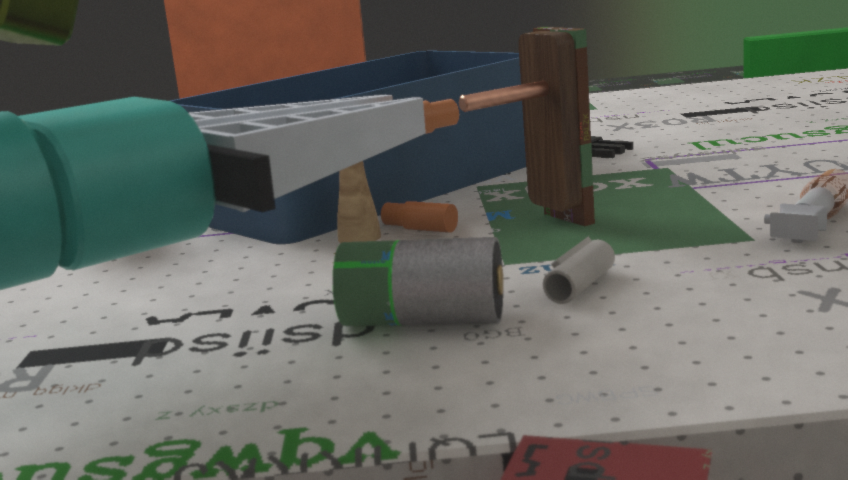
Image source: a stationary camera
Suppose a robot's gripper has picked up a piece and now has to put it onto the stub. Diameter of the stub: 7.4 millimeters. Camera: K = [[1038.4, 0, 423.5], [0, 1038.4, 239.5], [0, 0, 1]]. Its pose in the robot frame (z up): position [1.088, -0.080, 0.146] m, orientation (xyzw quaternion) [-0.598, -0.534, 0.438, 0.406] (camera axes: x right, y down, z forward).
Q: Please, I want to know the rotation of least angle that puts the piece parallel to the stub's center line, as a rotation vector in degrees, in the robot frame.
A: [0, 0, 0]
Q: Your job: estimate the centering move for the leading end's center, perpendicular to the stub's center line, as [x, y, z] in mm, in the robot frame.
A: [-1.8, -1.0, 2.3]
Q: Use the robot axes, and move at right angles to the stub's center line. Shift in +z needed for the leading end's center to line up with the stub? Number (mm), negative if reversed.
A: +2.3
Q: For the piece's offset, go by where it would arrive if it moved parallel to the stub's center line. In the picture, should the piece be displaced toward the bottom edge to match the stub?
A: No
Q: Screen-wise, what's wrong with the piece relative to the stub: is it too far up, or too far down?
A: It's too far down on the screen.
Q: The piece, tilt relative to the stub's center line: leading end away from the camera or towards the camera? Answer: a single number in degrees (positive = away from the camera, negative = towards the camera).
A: 0.0
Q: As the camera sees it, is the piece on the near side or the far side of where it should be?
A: the near side
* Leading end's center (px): (452, 111)
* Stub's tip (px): (462, 104)
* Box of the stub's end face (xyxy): [458, 97, 465, 110]
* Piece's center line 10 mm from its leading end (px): (433, 115)
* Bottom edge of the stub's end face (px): (463, 110)
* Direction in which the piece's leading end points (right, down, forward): [0.86, -0.22, 0.47]
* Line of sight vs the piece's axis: 59.0°
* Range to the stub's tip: 47.7 cm
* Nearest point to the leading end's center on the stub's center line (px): (449, 106)
